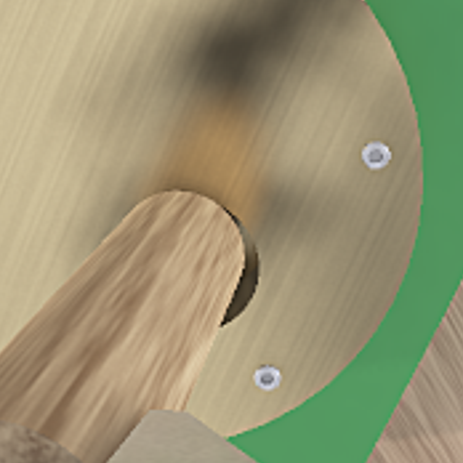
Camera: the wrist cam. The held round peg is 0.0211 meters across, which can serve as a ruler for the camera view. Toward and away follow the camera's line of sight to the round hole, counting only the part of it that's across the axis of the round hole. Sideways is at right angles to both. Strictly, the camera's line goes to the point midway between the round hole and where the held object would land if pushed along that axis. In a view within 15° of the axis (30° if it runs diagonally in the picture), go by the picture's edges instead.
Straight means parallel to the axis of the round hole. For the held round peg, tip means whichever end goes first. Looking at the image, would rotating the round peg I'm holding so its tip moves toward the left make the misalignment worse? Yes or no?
No
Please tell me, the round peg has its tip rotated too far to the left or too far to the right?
Too far to the right.
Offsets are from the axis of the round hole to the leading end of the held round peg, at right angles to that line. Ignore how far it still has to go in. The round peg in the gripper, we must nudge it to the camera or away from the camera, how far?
Away from the camera, 2.2 mm.
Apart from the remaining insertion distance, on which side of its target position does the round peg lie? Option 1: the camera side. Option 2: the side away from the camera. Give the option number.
1
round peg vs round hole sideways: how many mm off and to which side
2.0 mm, left
